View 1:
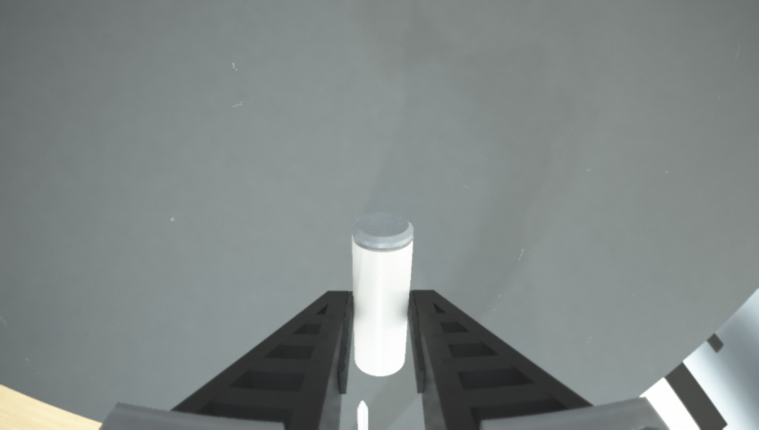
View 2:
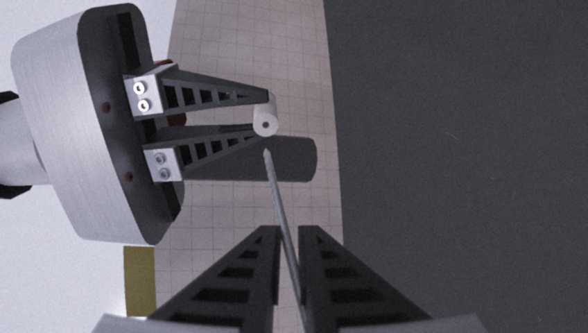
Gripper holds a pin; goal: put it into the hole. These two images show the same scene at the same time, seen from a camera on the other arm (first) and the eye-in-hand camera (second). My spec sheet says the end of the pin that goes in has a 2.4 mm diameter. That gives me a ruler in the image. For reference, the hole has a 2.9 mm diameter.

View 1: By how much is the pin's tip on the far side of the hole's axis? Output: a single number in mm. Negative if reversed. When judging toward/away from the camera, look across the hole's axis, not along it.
-0.6

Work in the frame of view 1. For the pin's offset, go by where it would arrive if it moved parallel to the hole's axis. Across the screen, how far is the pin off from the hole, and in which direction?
3.6 mm to the left

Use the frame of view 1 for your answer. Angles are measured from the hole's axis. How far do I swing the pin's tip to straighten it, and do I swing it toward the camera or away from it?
5°, away from the camera
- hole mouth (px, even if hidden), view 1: [379, 357]
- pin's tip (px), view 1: [362, 400]
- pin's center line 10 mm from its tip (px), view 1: [362, 422]
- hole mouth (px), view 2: [265, 125]
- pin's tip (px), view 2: [265, 148]
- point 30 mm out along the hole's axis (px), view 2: [266, 161]
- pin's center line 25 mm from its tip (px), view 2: [274, 186]
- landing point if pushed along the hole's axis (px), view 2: [265, 133]
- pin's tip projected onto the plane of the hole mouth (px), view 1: [361, 359]
